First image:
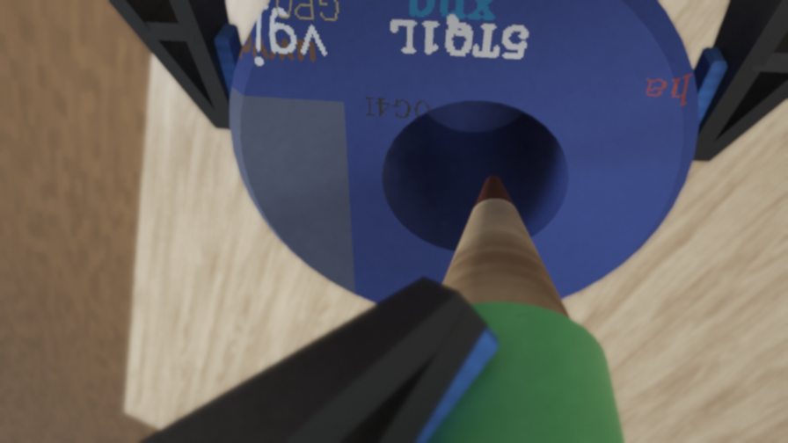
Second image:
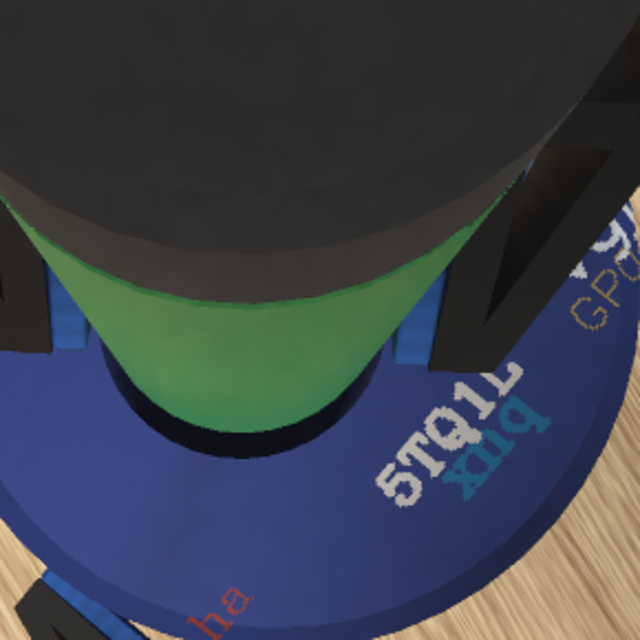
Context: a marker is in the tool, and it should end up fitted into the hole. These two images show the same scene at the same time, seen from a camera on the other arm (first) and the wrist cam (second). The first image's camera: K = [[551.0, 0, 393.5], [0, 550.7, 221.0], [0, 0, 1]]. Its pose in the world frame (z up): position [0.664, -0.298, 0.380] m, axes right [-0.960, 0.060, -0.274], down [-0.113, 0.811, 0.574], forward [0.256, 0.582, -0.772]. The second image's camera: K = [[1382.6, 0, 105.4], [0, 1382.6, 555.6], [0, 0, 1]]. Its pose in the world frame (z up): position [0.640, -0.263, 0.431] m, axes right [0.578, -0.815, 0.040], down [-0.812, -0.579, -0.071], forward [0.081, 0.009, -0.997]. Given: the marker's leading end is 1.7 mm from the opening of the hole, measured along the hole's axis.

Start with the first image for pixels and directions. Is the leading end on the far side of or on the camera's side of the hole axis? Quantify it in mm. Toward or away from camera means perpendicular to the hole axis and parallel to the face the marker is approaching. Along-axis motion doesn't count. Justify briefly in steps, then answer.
Leading end at x=493, y=181, hole at x=472, y=184
Gap along the axis ≈ 1.7 mm
Pushed straight in, it lands at x=493, y=173
Its miss has a component of 10.8 px towards the camera
Scale that way ≈ 6.39 px/mm
Offset = 10.8 / 6.39 = 1.7 mm
=> camera's side, 1.7 mm
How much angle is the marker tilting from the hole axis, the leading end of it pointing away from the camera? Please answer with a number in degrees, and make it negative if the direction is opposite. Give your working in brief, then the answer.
If it were straight, the marker would be seen about 35° from end-on
It's seen about 35° from end-on
Its tail end leans 35 - 35 = 0°
=> 0
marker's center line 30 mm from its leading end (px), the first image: x=500, y=385
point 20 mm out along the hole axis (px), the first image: x=470, y=295
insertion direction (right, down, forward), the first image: [0.12, -0.62, 0.77]
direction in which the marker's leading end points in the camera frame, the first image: [0.12, -0.63, 0.77]
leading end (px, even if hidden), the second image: x=241, y=348
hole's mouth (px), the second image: x=241, y=314
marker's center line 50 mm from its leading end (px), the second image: x=245, y=209
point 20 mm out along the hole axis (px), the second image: x=244, y=269
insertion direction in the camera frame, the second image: [0.09, -0.02, 1.00]
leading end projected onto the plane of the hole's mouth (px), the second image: x=241, y=351
